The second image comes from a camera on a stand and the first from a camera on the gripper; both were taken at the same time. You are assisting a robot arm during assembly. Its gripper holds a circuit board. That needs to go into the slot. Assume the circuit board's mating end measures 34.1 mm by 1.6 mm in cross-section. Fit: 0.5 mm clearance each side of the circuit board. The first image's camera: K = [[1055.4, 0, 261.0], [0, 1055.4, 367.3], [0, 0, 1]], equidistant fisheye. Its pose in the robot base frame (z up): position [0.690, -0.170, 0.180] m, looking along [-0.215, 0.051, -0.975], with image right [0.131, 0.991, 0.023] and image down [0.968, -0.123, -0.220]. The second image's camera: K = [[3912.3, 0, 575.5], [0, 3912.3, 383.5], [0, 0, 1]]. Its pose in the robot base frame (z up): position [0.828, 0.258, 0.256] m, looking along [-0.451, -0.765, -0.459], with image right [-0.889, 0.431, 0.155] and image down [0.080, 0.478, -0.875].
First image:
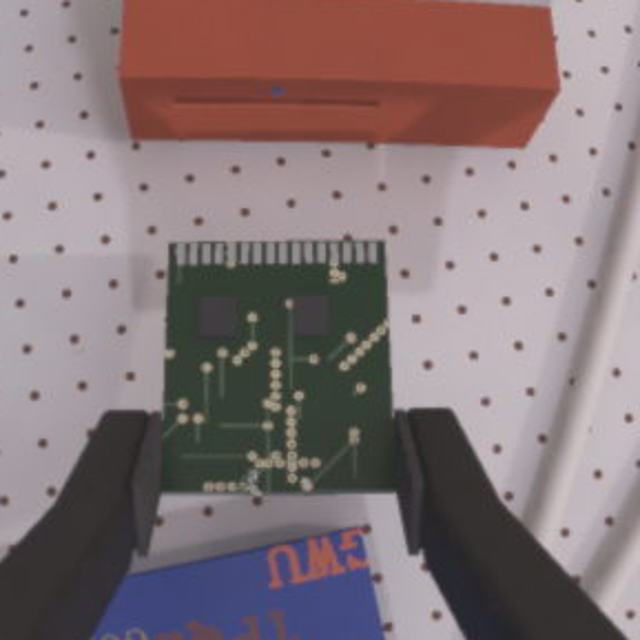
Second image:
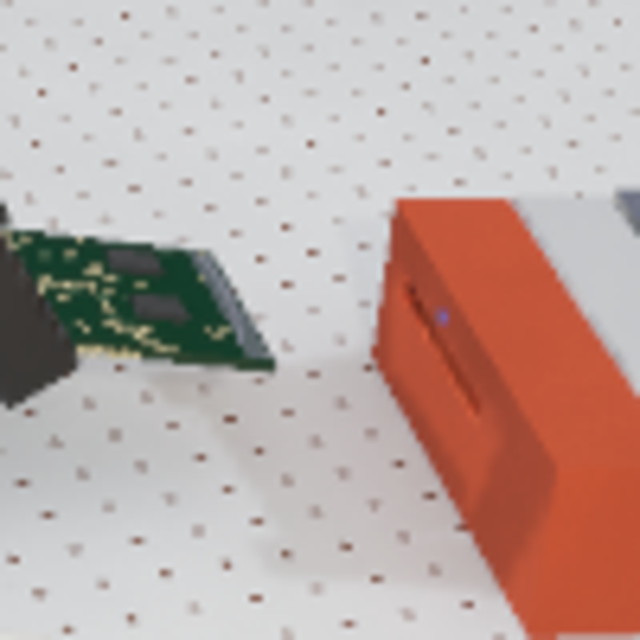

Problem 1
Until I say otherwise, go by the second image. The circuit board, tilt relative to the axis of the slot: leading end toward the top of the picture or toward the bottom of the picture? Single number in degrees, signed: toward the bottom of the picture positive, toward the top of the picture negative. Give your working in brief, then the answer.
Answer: Leading end at (243, 311)
20 mm back along its center line: (97, 295)
If it were straight, that would be at (93, 312)
The difference has a component of 17.5 px toward the top of the picture
At about 7.76 px/mm, that's 17.5 / 7.76 = 2.3 mm
Its tail end leans asin(2.3 / 20) = 7° that way, so its leading end points toward the bottom of the picture
Answer: 7
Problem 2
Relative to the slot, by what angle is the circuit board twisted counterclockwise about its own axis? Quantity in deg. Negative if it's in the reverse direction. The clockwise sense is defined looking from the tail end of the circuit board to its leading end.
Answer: 3
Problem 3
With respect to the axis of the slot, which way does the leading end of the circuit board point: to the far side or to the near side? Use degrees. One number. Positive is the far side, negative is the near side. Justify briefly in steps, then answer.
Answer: If it were straight, the circuit board would be seen about 75° from end-on
It's seen about 71° from end-on
Its tail end leans 75 - 71 = 4° to the near side, so its leading end points to the far side
Answer: 4
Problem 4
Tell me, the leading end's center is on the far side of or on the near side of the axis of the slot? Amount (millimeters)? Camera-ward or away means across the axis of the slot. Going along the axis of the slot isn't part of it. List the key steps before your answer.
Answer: The second image: leading end at (243, 311), slot at (438, 347)
The first image: leading end at (276, 242), slot at (276, 103)
Let g be the gap along the axis, d the offset away from the second image's camera, and s the offset downward in the second image
s ≈ -5.1 mm
In the second image it looks 25.4 mm out along the axis: 0.95 g + 0.31 d = 25.4
In the first image it looks 0.1 mm across the axis (right is positive): -0.9 d + 0.44 s = 0.1
Solving: g = 27.6 mm, d = -2.6 mm
Answer: Near side, 2.6 mm
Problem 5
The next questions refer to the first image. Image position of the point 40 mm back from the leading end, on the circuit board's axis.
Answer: (278, 491)
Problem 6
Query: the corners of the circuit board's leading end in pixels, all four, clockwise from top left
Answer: (168, 241), (385, 239), (384, 244), (169, 246)
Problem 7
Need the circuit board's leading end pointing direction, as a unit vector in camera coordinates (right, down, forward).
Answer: [0.00, -0.94, 0.34]
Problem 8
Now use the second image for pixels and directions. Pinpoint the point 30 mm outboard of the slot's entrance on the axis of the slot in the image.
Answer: (221, 350)
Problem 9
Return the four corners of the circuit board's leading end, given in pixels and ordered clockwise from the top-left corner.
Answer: (213, 251), (278, 362), (275, 374), (210, 262)
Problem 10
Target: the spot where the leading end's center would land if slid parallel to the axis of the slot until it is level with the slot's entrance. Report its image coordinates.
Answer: (444, 309)
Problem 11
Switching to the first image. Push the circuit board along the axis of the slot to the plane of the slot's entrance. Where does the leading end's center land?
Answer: (276, 87)
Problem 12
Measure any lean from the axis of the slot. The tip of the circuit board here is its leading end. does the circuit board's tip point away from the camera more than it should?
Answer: yes
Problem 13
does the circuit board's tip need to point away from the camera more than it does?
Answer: no
